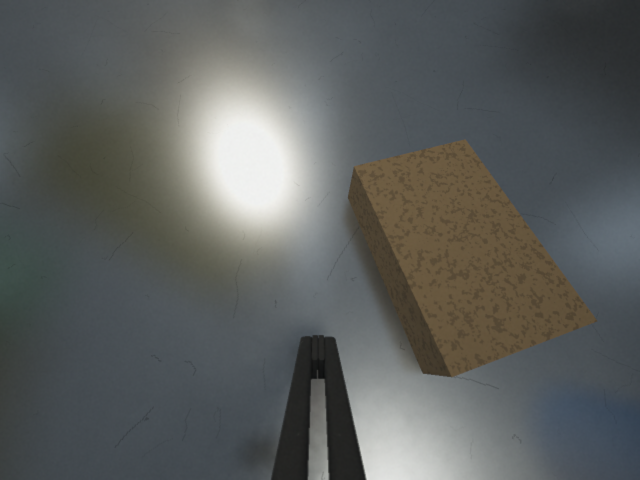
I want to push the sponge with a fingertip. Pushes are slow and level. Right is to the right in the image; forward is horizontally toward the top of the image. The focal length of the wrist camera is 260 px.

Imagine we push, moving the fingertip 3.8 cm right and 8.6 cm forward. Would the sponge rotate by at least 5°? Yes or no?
Yes

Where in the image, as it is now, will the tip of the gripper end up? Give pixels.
(384, 180)
